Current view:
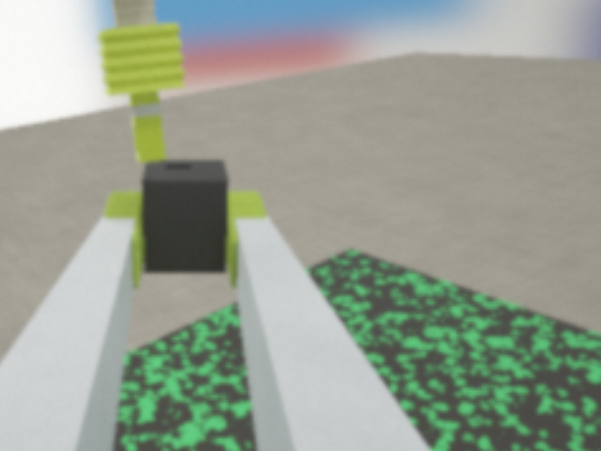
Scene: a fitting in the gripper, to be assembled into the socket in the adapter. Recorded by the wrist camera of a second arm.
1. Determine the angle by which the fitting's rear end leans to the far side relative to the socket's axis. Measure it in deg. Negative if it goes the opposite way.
5
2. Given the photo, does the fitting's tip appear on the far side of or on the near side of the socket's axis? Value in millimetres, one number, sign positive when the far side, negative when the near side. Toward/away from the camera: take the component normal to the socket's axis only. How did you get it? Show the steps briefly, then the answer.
Tip at (151, 160), socket at (178, 166)
Gap along the axis ≈ 7.2 mm
Pushed straight in, it lands at (151, 195)
Its miss has a component of 28.5 px to the near side
Scale that way ≈ 1.38 px/mm
Offset = 28.5 / 1.38 = 20.7 mm
So: -20.7
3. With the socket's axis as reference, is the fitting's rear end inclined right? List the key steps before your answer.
Tip at (151, 160)
20 mm back along its center line: (138, 53)
If it were straight, that would be at (149, 53)
The difference has a component of 10.8 px left
At about 5.49 px/mm, that's 10.8 / 5.49 = 2.0 mm
Its rear end leans asin(2.0 / 20) = 6° that way, so its tip points right
So: No
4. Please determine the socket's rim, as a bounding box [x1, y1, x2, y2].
[165, 164, 191, 168]
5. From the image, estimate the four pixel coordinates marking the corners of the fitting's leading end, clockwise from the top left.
(136, 160), (163, 157), (166, 159), (138, 163)
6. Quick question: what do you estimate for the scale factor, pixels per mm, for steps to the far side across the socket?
1.2
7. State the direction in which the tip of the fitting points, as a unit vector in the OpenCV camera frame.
[0.10, 0.97, 0.24]
